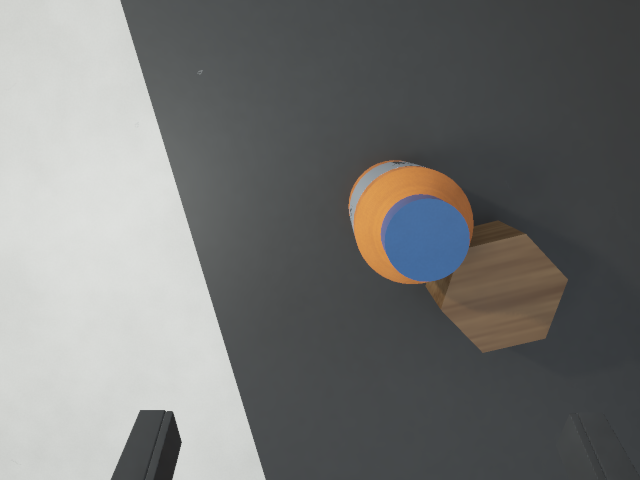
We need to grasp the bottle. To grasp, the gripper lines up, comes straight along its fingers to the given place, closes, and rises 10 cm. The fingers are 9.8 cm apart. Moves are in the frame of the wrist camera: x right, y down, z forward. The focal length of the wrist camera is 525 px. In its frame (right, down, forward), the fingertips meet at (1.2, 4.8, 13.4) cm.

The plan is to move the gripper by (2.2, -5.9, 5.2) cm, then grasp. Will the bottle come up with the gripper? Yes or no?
Yes

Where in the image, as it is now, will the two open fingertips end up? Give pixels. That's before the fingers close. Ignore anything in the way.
(278, 207) and (555, 207)

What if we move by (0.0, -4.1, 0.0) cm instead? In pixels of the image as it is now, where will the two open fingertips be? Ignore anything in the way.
(178, 267) and (561, 267)

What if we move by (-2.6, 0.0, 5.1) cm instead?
(144, 375) and (421, 376)
